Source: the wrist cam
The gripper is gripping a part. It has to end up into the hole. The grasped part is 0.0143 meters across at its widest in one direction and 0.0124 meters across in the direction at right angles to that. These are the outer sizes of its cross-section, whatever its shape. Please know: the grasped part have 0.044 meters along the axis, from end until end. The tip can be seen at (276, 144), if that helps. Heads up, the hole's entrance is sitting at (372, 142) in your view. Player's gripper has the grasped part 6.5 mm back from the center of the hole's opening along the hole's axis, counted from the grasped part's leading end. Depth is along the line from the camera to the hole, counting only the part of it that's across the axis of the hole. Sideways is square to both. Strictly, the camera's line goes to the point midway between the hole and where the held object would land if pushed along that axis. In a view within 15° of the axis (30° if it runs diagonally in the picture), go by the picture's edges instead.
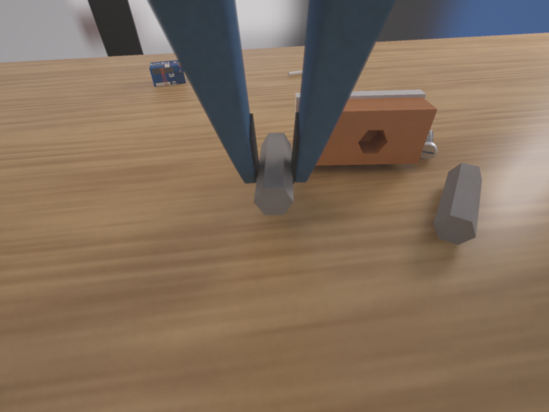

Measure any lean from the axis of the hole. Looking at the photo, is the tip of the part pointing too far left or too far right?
It's pointing too far right.
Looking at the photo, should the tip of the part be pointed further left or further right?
It should be pointed further left.
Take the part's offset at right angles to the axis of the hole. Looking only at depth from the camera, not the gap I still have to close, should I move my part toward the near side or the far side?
Toward the far side.
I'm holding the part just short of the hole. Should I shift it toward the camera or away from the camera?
I should shift it away from the camera.
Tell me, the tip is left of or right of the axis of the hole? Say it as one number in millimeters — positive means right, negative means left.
-44.0
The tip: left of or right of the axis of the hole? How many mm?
left, 44.0 mm
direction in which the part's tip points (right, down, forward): [0.04, -0.64, 0.77]
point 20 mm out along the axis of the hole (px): (385, 162)
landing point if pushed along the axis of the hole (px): (276, 138)
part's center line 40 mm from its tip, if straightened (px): (277, 195)
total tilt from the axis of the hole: 2°
